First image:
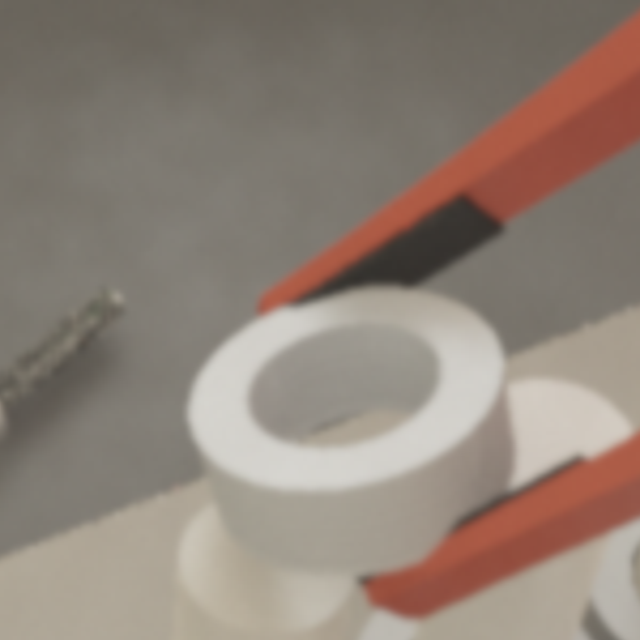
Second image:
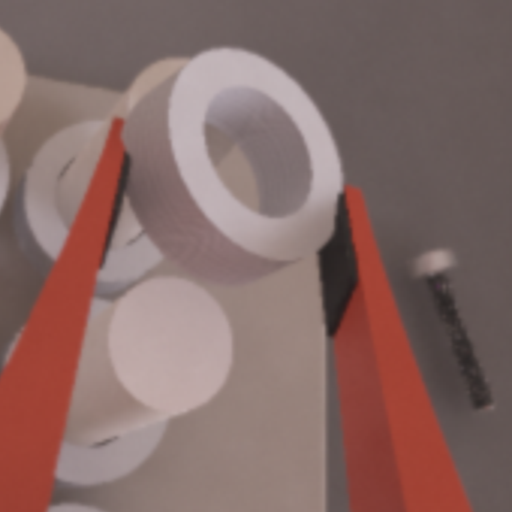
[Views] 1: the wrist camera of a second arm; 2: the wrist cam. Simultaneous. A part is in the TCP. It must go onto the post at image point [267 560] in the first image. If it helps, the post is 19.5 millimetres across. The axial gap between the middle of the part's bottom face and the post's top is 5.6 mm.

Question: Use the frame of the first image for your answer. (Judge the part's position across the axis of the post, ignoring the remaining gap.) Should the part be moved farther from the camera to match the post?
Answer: No

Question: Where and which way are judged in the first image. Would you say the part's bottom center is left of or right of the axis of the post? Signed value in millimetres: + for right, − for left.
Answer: 9

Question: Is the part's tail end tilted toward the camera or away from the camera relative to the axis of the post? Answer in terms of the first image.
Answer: Away

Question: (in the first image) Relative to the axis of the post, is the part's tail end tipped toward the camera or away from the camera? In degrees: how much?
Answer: Away, 10°

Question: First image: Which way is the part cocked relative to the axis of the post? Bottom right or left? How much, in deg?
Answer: Right, 17°

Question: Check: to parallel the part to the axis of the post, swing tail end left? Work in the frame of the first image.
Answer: No

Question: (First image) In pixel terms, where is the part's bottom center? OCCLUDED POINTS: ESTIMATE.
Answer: [363, 473]

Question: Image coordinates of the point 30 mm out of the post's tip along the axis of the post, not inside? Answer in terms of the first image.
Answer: [290, 386]

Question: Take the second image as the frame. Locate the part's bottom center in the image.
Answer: [206, 181]

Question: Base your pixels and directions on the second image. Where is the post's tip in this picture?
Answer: [184, 113]

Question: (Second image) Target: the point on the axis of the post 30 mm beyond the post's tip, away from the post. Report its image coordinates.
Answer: [252, 40]

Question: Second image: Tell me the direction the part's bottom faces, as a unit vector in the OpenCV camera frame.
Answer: [-0.58, 0.47, 0.67]

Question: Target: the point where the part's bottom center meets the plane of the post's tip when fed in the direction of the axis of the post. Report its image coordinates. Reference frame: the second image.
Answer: [195, 191]

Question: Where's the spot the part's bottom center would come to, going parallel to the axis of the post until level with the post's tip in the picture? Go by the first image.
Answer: [357, 503]

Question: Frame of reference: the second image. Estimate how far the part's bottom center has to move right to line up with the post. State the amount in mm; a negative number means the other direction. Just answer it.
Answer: -2

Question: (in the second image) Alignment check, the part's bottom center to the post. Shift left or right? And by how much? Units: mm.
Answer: Left, 2 mm
